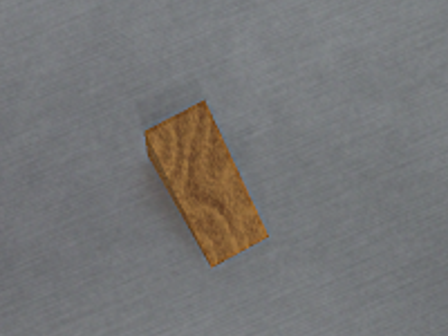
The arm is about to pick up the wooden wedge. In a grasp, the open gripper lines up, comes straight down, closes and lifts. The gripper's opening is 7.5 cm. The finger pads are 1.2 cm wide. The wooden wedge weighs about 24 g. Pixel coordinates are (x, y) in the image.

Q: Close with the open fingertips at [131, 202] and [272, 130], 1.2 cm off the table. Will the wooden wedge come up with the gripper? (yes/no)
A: yes
